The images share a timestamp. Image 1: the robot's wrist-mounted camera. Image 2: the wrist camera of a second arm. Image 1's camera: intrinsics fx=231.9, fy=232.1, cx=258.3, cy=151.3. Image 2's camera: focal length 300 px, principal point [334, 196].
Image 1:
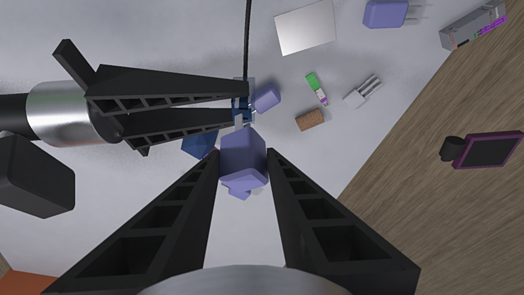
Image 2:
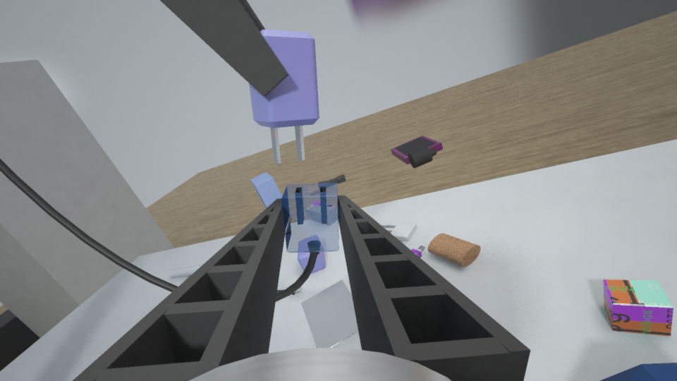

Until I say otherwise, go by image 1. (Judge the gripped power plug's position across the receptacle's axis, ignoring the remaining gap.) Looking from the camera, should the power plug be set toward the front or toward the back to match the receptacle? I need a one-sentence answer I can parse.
It should be set toward the back.

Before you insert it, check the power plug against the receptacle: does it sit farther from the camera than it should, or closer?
Closer

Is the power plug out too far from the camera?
No

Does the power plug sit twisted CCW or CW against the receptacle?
It sits twisted 29° CCW.

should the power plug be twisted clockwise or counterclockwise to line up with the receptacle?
clockwise

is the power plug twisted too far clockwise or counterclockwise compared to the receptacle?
counterclockwise

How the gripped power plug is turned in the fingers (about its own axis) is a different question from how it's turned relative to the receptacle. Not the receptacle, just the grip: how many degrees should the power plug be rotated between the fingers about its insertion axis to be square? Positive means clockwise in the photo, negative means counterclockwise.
29°

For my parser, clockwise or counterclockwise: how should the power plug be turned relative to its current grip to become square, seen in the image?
clockwise

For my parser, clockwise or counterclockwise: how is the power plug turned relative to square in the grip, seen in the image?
counterclockwise

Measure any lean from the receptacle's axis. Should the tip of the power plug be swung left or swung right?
It should be swung right.

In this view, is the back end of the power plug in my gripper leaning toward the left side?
No
